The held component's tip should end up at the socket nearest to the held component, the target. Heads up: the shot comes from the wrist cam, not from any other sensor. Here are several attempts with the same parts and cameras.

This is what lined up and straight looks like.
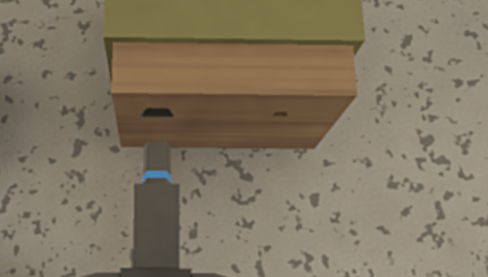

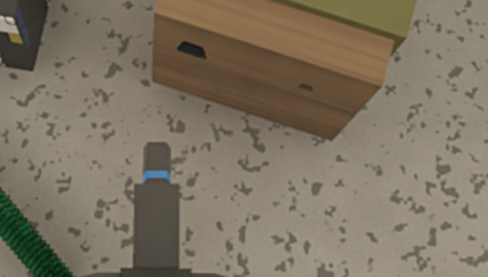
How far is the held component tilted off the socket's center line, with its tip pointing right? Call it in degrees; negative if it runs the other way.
-18

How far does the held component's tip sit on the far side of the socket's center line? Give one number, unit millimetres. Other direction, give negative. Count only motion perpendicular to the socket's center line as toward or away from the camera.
0
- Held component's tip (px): (157, 144)
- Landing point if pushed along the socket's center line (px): (192, 49)
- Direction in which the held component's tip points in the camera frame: [0.01, -0.98, 0.22]
